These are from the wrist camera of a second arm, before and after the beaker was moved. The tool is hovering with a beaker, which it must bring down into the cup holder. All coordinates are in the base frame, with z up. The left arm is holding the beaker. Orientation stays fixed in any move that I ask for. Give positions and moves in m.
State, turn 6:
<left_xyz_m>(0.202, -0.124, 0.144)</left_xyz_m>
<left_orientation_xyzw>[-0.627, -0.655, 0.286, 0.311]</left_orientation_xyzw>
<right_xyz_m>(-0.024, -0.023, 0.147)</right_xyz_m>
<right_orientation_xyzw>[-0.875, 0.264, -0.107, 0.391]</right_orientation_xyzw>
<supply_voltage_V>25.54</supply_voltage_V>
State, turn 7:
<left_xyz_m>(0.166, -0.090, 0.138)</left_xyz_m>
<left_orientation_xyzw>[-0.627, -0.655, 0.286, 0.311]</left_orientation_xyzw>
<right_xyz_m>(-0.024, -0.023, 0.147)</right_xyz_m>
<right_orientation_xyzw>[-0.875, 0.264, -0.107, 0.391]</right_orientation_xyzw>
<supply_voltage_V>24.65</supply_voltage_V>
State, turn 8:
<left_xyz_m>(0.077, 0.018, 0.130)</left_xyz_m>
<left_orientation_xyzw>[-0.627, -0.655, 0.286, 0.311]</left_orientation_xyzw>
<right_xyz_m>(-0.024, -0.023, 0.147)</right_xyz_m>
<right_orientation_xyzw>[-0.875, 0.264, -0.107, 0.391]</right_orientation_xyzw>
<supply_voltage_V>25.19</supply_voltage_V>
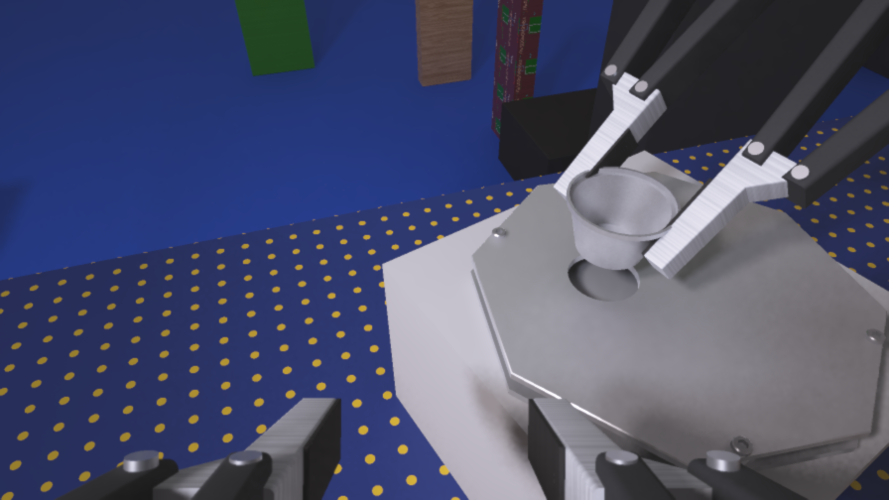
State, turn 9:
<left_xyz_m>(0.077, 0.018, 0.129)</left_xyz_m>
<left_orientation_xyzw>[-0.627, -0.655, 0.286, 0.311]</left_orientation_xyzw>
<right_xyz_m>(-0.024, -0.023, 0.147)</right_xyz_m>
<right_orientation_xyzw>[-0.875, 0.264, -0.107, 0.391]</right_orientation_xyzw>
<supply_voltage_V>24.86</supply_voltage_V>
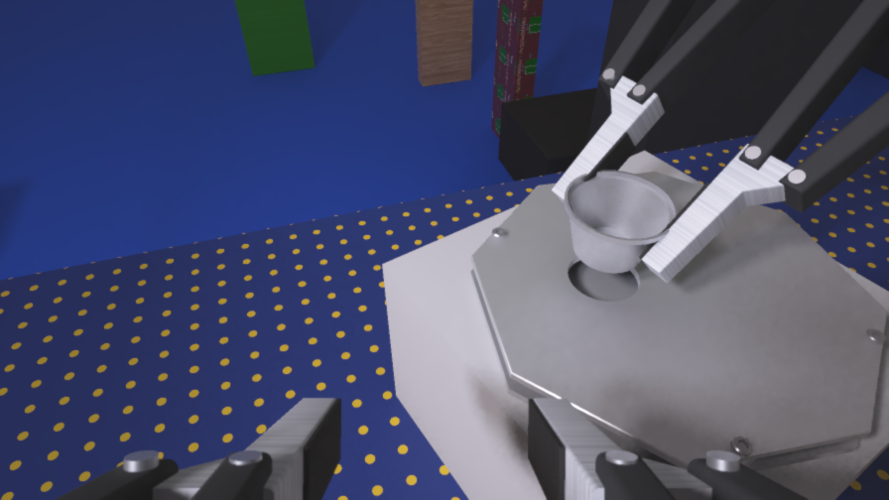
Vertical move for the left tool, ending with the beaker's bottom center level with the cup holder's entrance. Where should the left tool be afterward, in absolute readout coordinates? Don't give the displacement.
(0.077, 0.018, 0.118)
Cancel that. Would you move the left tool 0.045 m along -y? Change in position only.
(0.000, -0.045, 0.000)
